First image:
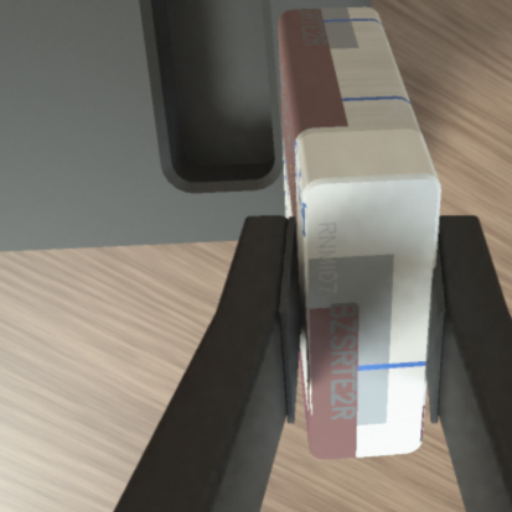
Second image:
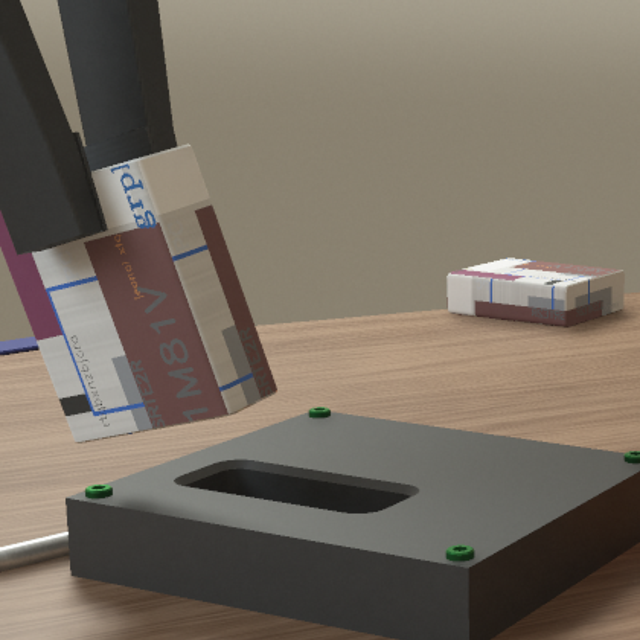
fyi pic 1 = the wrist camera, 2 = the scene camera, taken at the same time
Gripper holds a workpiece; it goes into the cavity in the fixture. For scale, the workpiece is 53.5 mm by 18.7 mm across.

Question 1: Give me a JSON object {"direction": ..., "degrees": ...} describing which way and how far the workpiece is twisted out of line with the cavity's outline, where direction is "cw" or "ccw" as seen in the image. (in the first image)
{"direction": "cw", "degrees": 3}

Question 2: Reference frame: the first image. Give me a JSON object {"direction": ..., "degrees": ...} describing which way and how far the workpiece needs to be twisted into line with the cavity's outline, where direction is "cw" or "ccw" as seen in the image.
{"direction": "ccw", "degrees": 3}

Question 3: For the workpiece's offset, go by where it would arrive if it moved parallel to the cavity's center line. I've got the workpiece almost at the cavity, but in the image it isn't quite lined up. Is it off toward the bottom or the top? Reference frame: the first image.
bottom

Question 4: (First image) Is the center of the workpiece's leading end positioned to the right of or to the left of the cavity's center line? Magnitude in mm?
Right, 26.1 mm

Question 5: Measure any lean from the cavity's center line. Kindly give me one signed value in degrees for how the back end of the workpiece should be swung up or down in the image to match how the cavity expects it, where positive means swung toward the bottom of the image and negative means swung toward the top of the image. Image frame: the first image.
-16°

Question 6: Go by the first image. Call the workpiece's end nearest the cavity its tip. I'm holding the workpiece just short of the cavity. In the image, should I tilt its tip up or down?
Down

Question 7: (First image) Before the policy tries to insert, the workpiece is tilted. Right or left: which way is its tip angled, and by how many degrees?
Left, 7 degrees

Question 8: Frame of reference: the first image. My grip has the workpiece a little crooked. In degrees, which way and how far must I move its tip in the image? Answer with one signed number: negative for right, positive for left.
-7°
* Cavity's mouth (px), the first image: (209, 51)
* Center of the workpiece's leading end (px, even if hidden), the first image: (330, 138)
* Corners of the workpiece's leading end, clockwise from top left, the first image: (280, 11), (377, 8), (371, 245), (289, 250)
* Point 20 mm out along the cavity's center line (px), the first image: (194, 64)
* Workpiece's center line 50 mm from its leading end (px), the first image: (360, 289)
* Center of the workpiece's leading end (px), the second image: (176, 418)
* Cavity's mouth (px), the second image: (296, 485)
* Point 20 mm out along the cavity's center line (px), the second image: (293, 409)
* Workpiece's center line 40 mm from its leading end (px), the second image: (117, 260)
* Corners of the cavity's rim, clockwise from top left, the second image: (173, 481), (232, 459), (419, 488), (366, 513)
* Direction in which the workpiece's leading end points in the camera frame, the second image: [0.27, 0.94, 0.23]
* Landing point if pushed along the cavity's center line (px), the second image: (180, 503)
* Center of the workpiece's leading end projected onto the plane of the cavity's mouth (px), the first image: (333, 117)
